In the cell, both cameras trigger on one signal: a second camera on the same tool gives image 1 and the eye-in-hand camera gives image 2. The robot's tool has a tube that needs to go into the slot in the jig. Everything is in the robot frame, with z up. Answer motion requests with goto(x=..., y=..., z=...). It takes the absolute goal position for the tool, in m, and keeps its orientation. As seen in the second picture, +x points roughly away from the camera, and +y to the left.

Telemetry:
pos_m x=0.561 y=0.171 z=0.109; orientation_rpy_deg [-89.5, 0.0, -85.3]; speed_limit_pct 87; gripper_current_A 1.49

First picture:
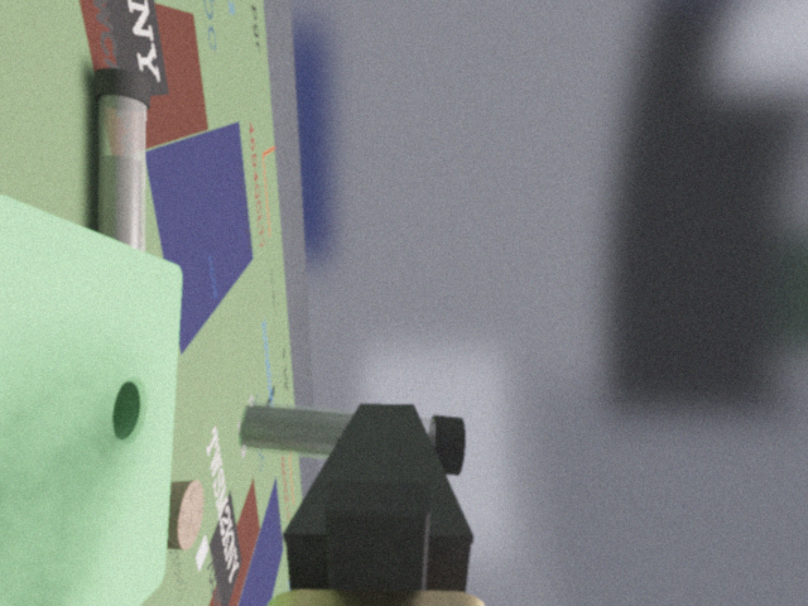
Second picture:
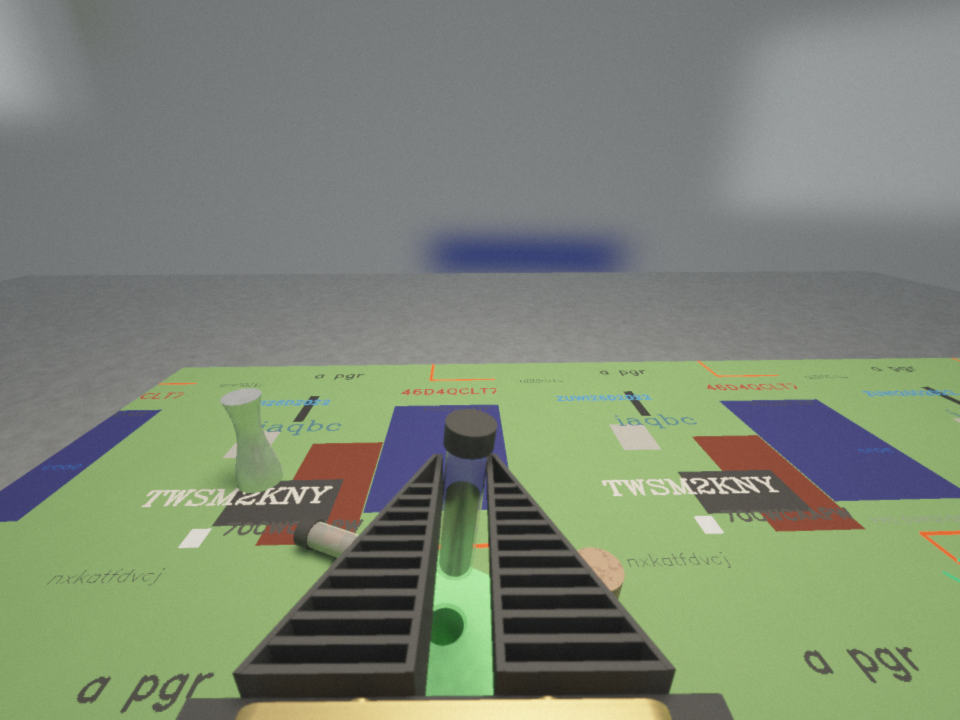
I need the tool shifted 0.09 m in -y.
goto(x=0.561, y=0.081, z=0.109)
